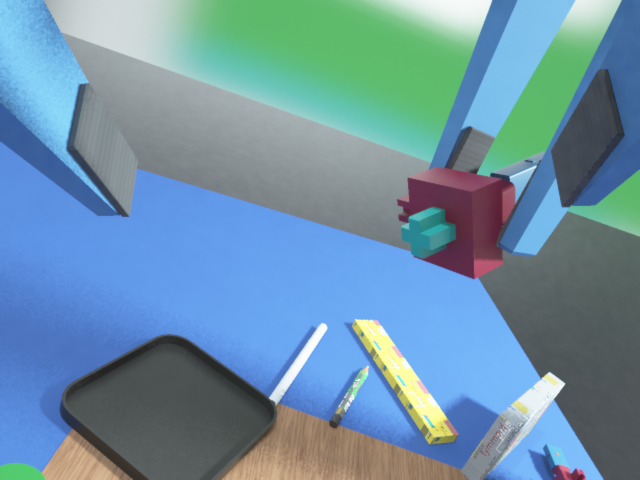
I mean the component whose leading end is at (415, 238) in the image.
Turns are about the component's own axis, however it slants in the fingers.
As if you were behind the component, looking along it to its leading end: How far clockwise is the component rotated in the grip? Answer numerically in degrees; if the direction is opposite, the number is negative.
16
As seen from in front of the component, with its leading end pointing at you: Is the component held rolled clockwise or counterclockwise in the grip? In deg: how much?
16 degrees counterclockwise
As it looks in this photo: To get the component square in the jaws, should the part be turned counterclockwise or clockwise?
Clockwise
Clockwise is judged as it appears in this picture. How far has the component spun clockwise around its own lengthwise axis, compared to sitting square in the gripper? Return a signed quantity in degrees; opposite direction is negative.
-16
